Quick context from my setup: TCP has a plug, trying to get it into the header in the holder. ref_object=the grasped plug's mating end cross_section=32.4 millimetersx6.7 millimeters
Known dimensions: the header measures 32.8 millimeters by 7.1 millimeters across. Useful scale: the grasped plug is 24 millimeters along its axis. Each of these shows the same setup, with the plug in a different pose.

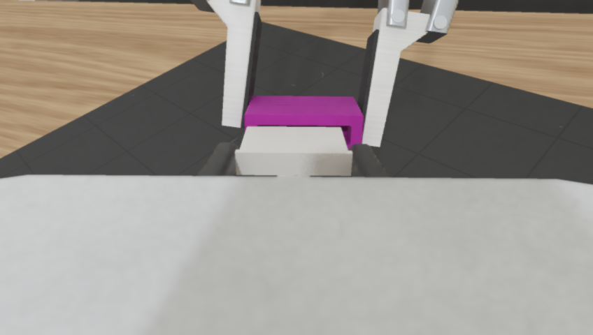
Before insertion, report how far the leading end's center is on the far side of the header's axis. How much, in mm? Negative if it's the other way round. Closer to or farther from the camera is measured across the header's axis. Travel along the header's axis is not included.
-0.1

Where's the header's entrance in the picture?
(303, 134)

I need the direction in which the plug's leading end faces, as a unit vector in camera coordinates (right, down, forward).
[0.00, -0.42, 0.91]

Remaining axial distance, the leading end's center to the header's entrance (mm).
0.8 mm

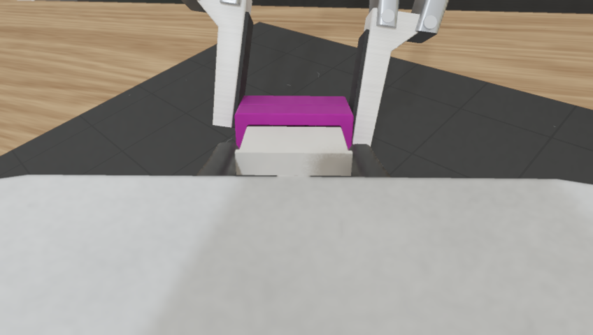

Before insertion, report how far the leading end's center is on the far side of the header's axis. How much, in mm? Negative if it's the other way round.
0.0

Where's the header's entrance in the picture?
(294, 134)

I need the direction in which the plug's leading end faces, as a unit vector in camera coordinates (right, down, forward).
[0.00, -0.42, 0.91]

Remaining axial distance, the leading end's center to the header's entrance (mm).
1.2 mm

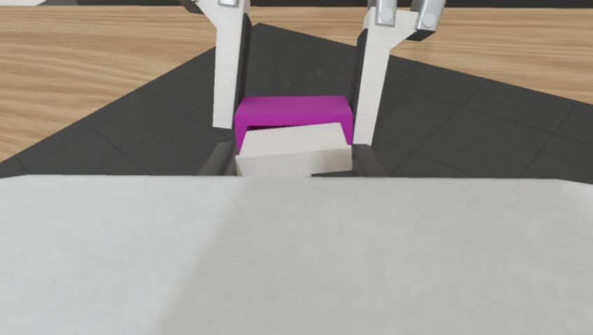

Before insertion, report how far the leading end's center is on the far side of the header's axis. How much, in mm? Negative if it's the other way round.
-0.1

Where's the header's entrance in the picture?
(294, 135)

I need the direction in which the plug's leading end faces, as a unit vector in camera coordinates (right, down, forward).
[0.00, -0.42, 0.91]

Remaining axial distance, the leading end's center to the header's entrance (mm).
1.1 mm

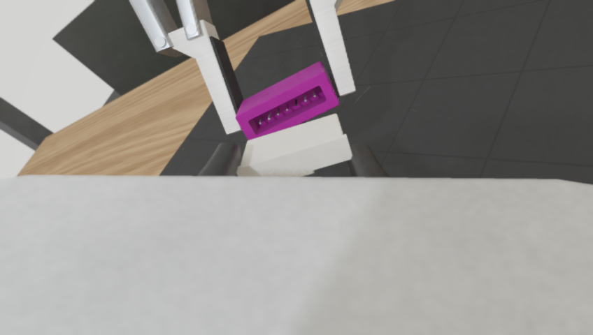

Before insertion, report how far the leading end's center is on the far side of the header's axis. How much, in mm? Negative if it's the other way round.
0.6

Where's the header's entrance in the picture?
(286, 110)

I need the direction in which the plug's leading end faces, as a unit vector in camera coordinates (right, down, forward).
[0.00, -0.42, 0.91]

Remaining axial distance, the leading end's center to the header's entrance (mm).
26.9 mm

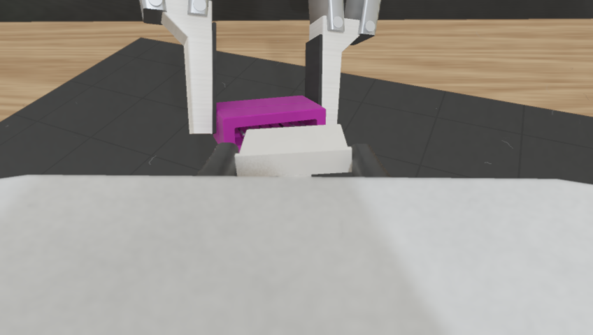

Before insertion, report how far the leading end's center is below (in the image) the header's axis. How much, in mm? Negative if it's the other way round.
-2.9

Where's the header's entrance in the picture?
(277, 132)

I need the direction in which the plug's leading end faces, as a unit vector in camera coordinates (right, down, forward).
[0.00, -0.42, 0.91]

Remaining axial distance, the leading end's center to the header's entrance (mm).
14.6 mm

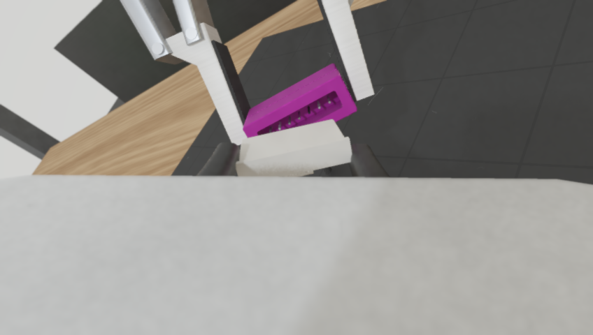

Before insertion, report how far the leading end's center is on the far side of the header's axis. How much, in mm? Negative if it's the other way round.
3.2

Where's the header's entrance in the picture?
(299, 119)

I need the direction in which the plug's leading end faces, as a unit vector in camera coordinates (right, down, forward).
[-0.08, -0.37, 0.92]

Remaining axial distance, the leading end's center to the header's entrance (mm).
10.5 mm

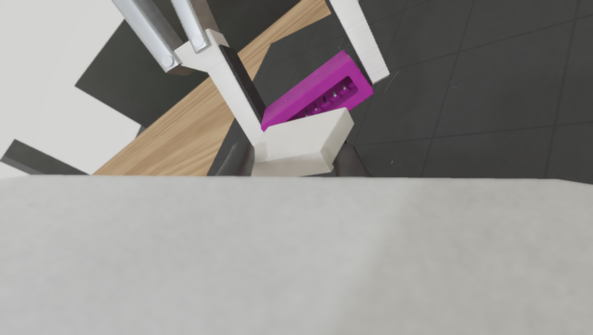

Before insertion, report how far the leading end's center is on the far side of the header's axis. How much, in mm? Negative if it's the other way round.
1.6

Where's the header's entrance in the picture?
(316, 110)

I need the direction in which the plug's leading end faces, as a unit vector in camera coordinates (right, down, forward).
[0.41, -0.62, 0.67]

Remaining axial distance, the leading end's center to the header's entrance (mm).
11.1 mm

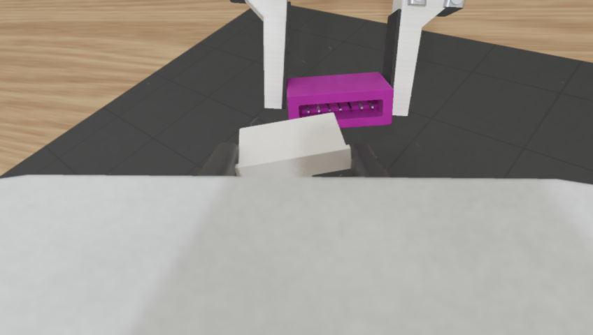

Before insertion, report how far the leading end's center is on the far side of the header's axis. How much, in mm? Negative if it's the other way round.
-6.5

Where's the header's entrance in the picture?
(341, 110)

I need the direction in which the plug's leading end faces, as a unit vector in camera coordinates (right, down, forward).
[-0.10, -0.57, 0.81]

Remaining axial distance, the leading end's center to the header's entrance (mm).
19.5 mm
